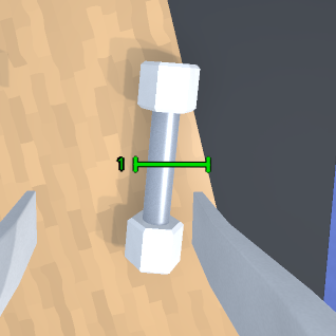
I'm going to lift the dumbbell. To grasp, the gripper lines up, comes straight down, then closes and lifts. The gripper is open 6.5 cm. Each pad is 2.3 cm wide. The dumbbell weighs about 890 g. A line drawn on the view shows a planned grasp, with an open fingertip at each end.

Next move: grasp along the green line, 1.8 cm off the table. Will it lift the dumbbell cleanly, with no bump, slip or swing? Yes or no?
Yes
